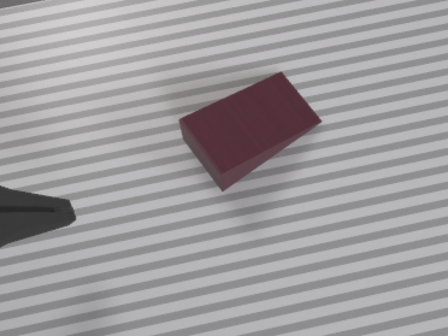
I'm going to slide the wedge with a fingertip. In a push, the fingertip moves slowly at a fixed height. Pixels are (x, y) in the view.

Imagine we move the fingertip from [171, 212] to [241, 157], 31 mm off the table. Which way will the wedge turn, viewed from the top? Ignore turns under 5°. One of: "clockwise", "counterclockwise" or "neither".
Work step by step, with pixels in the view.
In the view, it goes mostly right.
The center of mass is at [237, 134]. Projected to the push's height, it's at [237, 126].
The push's line passes below the center of mass.
Pushing right, below the center of mass, turns it counterclockwise.
Answer: counterclockwise
